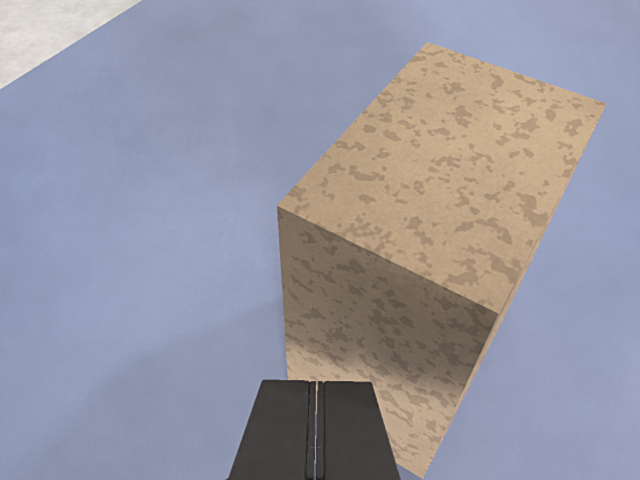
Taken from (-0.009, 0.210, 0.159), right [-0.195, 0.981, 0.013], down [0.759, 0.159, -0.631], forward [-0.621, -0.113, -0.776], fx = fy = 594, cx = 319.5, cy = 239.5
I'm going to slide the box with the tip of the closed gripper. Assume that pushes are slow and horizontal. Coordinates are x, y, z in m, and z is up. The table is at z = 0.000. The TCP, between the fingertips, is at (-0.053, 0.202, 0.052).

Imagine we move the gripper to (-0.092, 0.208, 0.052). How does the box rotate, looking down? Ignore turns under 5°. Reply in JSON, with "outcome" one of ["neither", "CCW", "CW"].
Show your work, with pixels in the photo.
The push goes from (316, 418) to (374, 257).
In the photo, it goes mostly up.
The center of mass is at (424, 271). Projected to the push's height, it's at (432, 241).
The push's line passes left of the center of mass.
Pushing up, left of the center of mass, turns it clockwise.
Answer: {"outcome": "CW"}
